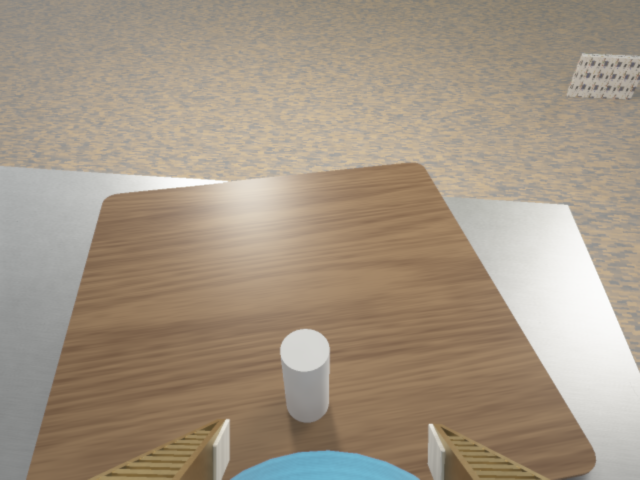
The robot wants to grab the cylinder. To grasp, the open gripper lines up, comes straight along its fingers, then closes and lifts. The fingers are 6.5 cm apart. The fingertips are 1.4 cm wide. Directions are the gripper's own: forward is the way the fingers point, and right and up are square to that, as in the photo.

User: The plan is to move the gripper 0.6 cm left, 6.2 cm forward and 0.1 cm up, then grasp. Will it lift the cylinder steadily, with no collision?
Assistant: No

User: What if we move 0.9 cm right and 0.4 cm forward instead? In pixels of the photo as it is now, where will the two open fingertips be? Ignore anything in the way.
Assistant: (259, 434) and (453, 438)
